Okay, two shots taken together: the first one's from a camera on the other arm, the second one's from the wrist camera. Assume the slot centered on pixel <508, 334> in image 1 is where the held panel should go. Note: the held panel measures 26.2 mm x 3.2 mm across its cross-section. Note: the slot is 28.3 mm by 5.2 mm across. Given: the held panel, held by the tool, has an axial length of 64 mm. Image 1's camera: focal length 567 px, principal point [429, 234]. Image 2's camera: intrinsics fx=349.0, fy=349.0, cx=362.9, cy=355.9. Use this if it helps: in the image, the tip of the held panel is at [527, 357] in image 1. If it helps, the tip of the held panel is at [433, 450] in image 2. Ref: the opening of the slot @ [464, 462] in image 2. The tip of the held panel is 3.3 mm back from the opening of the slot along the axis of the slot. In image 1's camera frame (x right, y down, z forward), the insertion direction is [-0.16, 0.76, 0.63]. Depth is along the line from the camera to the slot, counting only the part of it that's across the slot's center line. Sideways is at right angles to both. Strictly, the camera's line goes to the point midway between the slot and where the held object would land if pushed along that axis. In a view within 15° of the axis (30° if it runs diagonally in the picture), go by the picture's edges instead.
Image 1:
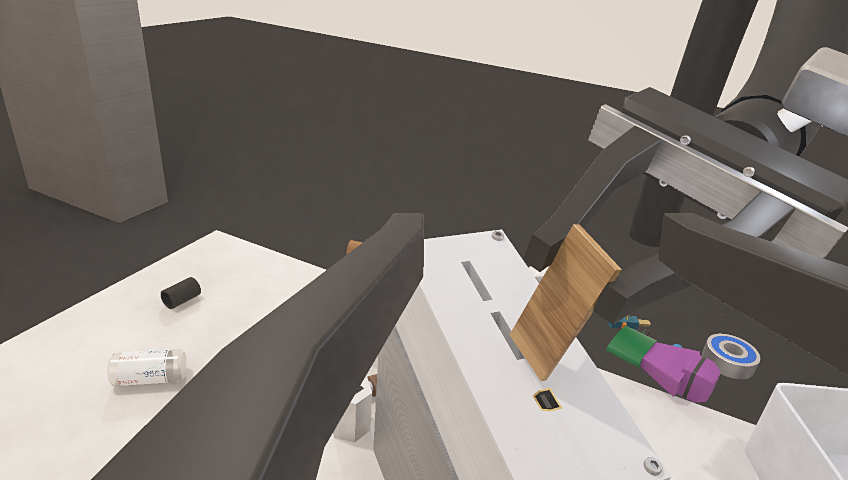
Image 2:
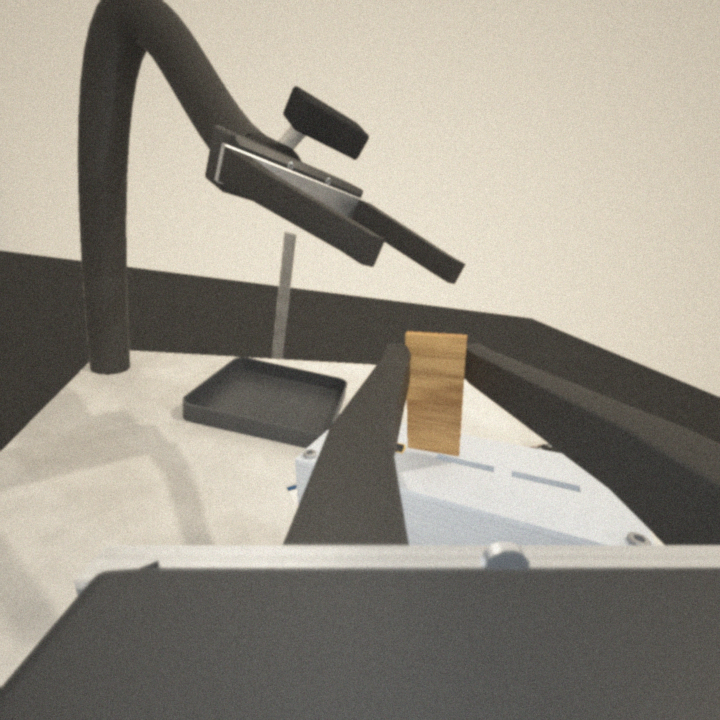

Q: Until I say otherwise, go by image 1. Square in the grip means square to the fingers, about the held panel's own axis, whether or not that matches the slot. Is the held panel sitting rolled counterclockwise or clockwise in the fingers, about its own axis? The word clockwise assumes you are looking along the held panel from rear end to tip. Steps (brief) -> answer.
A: Across its tip, its midline runs from [511, 334] to [543, 381]
Square in the fingers, that would run from [505, 337] to [550, 378]
So it's rolled about 20° clockwise
Answer: clockwise
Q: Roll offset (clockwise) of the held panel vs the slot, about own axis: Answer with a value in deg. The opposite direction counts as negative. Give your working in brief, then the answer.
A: Across its tip, its midline runs from [511, 334] to [543, 381]
Matched to the slot, that would run from [513, 334] to [541, 381]
So it's rolled about 4° counterclockwise
Answer: -4
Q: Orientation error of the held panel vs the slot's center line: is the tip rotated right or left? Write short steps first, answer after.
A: Tip at [527, 357]
50 mm back along its center line: [579, 273]
If it were straight, that would be at [562, 275]
The difference has a component of 16.0 px right
At about 2.68 px/mm, that's 16.0 / 2.68 = 6.0 mm
Its rear end leans asin(6.0 / 50) = 7° that way, so its tip points left
Answer: left
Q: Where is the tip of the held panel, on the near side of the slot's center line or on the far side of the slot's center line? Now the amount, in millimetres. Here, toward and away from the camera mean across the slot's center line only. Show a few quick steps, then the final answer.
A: Image 1: tip at [527, 357], slot at [508, 334]
Image 2: tip at [433, 450], slot at [464, 462]
Let g be the gap along the axis, d the offset away from image 1's camera, and s the offset to the right in image 1
s ≈ 11.4 mm
In image 1 it looks -5.9 mm out along the axis: 0.69 g + 0.73 d - 0.02 s = -5.9
In image 2 it looks 3.4 mm out along the axis: 0.85 g - 0.4 d - 0.34 s = 3.4
Solving: g = 3.4 mm, d = -11.0 mm
Answer: 11.0 mm to the near side
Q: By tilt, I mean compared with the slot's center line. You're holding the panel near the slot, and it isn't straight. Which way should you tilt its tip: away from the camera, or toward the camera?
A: away
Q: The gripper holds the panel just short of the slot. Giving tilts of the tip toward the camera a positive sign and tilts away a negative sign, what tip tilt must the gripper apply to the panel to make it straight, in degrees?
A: -7°
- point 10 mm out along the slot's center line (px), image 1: [513, 320]
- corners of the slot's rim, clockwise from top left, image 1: [490, 312], [499, 311], [527, 357], [517, 360]
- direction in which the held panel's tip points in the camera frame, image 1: [-0.31, 0.77, 0.56]
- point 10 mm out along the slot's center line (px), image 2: [465, 444]
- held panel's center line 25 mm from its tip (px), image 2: [434, 409]
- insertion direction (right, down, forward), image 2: [0.00, 0.96, 0.28]
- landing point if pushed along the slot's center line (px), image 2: [432, 456]
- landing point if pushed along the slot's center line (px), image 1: [525, 361]
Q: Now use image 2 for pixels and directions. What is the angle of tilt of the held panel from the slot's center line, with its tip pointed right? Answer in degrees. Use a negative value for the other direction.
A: 1
